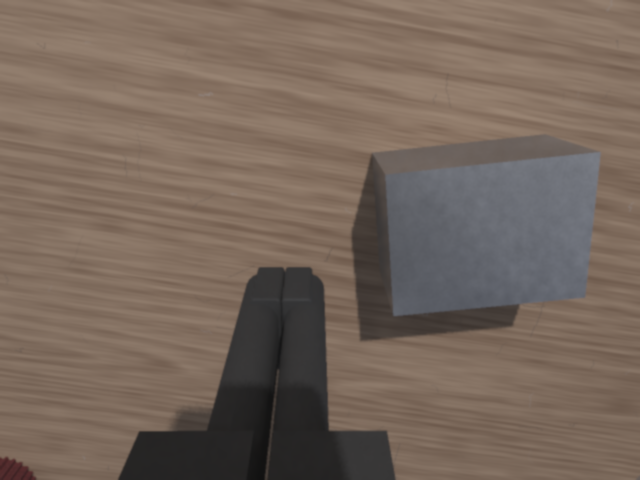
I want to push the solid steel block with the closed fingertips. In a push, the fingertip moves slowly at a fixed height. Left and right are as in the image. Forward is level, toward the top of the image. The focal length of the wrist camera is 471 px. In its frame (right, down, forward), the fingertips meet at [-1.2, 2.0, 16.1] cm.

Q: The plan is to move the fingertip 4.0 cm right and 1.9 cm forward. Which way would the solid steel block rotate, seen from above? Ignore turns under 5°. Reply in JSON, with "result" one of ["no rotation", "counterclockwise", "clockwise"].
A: {"result": "no rotation"}

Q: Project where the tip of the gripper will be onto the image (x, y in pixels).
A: [407, 246]
